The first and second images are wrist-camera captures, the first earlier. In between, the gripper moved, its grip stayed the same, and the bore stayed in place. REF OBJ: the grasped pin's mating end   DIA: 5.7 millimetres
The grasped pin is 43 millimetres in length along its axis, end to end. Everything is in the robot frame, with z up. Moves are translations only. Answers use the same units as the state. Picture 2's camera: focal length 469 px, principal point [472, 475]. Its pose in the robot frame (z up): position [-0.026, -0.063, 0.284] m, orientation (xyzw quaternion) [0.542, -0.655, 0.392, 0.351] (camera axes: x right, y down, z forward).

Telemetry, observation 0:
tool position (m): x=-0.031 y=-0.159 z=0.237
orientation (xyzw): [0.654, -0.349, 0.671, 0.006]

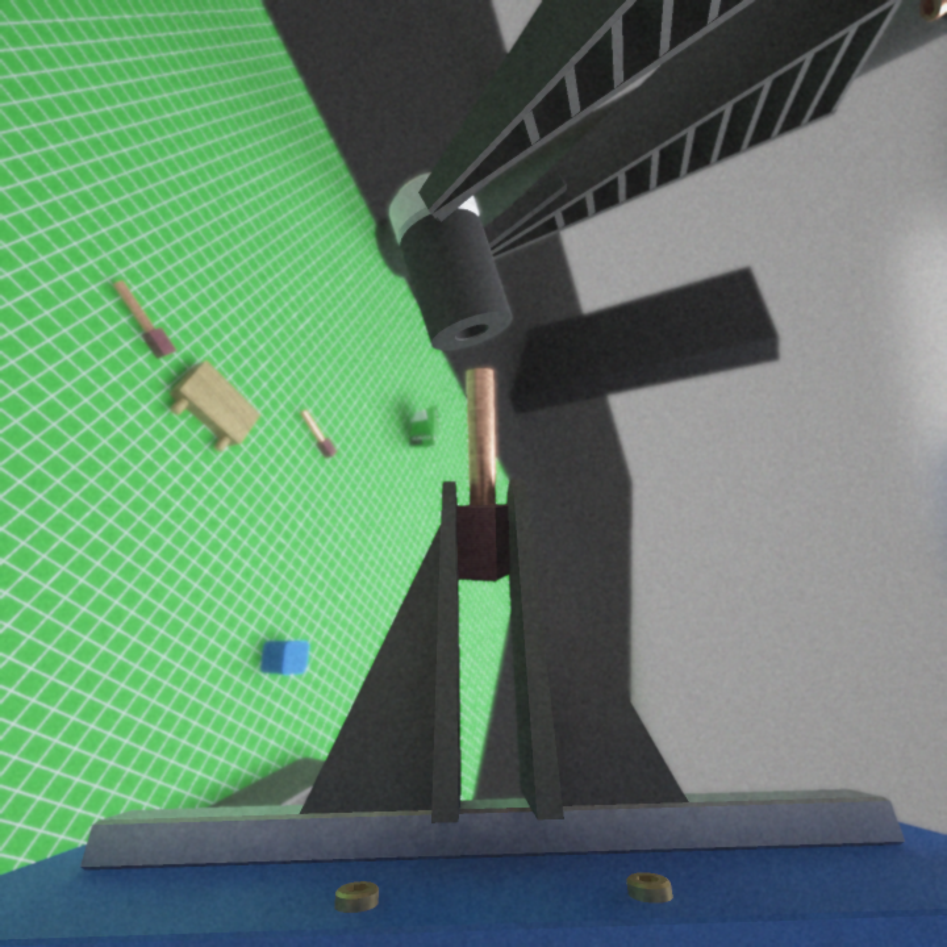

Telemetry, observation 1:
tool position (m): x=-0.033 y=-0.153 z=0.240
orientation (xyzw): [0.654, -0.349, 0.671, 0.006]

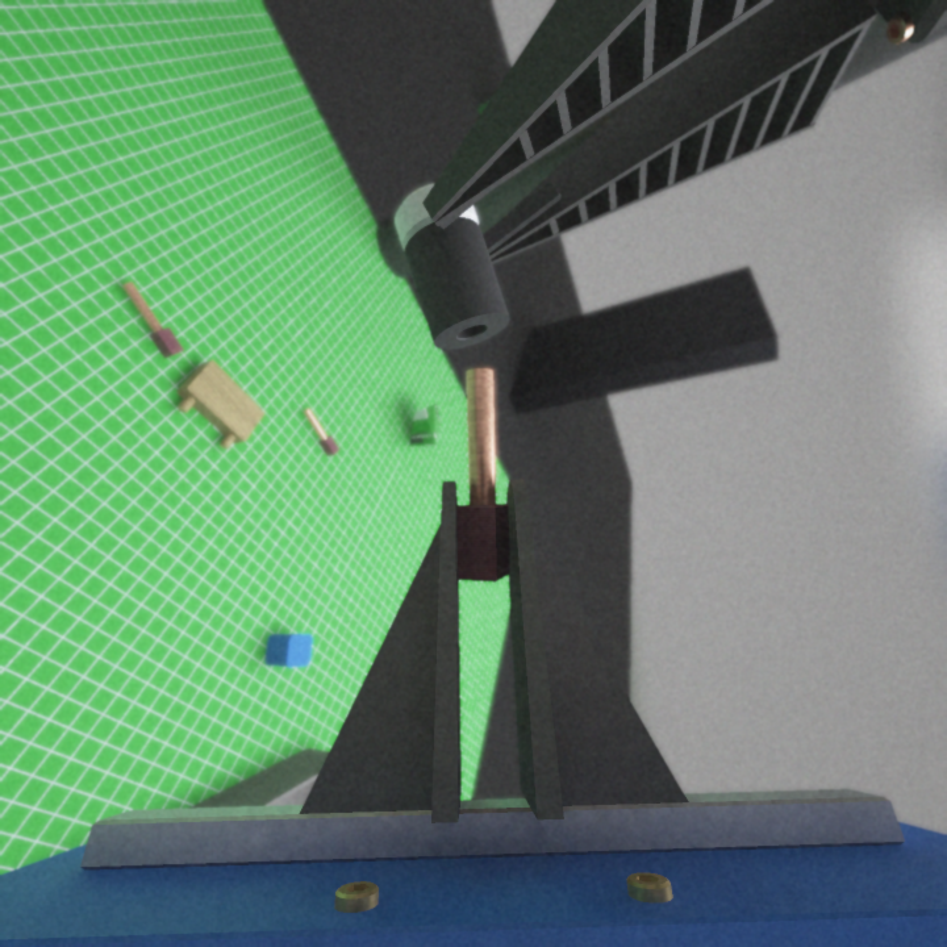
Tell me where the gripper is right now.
x=-0.033 y=-0.153 z=0.240

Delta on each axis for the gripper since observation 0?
x=-0.002 y=0.006 z=0.003

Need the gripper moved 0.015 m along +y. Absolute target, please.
x=-0.033 y=-0.138 z=0.240
